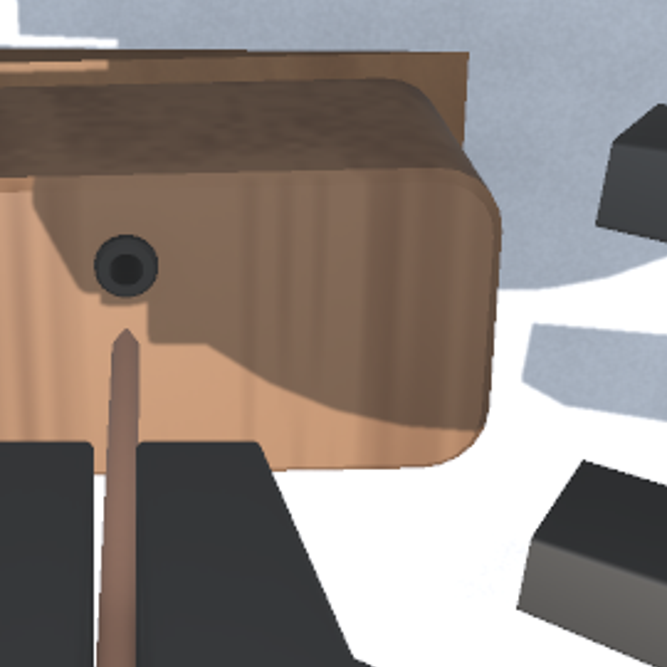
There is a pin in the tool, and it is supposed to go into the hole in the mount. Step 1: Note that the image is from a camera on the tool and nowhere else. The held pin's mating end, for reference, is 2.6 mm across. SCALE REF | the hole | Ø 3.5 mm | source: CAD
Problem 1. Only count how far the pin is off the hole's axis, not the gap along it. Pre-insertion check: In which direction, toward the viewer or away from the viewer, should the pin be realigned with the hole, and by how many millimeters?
Toward the viewer, 2.6 mm
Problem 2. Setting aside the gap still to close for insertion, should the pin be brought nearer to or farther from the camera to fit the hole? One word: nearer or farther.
nearer
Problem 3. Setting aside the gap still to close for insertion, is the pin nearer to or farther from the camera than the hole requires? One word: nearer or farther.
farther
